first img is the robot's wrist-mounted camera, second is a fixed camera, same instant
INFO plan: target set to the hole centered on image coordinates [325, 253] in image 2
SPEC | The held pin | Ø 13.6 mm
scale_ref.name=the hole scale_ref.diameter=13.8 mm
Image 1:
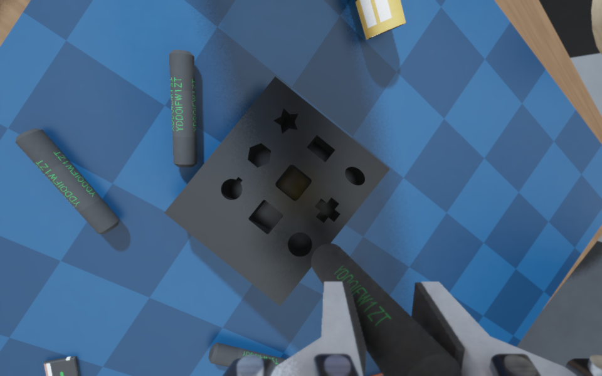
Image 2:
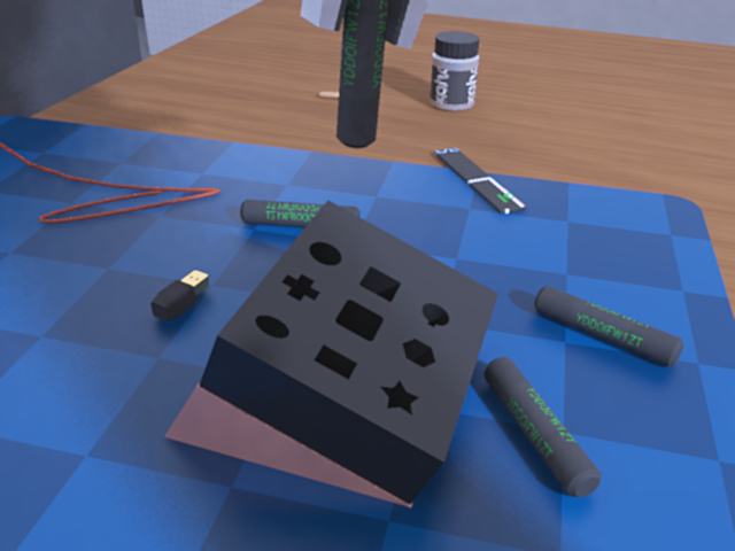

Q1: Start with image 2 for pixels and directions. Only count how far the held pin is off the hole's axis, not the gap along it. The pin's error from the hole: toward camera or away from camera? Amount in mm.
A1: Toward camera, 8.4 mm.

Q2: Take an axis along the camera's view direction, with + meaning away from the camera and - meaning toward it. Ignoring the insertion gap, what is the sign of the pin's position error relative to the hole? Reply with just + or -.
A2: -

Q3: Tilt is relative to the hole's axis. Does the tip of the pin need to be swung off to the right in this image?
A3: No.

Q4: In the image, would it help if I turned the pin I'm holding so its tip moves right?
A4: No

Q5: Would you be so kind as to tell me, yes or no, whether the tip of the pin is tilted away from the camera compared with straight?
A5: No

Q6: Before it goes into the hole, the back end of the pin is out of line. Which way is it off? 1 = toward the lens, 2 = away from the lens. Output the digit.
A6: 2
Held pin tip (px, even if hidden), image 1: (326, 258)
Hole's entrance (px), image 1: (300, 244)
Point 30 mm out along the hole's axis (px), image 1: (300, 255)
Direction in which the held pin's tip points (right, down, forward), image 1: [-0.25, -0.18, 0.95]
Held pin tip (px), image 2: (355, 142)
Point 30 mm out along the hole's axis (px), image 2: (352, 195)
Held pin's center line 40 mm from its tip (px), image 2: (365, 23)
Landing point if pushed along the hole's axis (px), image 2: (305, 259)
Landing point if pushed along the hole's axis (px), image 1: (317, 237)

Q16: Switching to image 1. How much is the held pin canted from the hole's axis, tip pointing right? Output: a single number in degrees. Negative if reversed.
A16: -13.7
